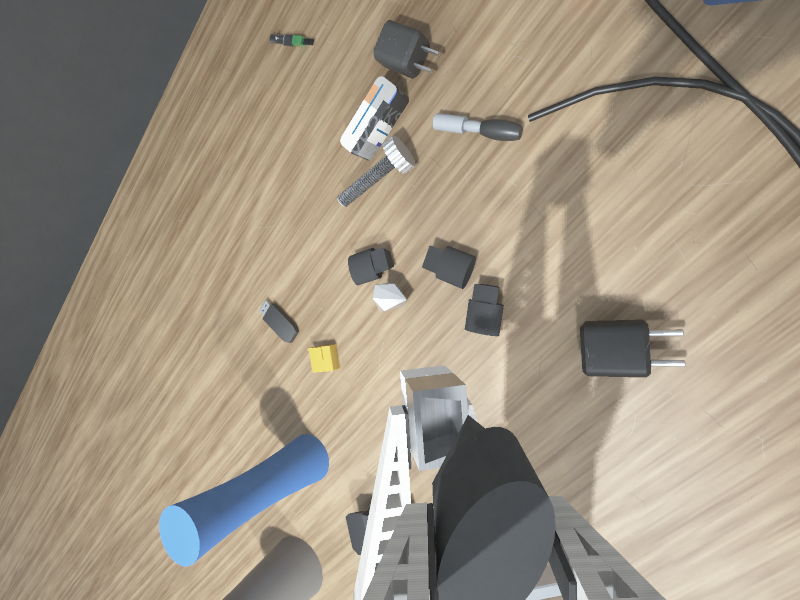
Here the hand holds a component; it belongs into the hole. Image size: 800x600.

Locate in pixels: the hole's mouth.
x=442, y=427
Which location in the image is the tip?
x=470, y=458
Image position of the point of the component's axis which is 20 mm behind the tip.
x=482, y=503
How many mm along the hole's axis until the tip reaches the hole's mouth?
19.6 mm
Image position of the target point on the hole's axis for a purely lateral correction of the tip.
x=462, y=458
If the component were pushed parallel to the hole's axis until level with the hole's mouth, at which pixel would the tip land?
x=449, y=427
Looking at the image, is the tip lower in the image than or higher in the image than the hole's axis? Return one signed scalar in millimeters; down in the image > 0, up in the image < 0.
0.0
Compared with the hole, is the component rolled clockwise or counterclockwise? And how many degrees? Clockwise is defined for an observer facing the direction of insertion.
31 degrees clockwise
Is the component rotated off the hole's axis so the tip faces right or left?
right
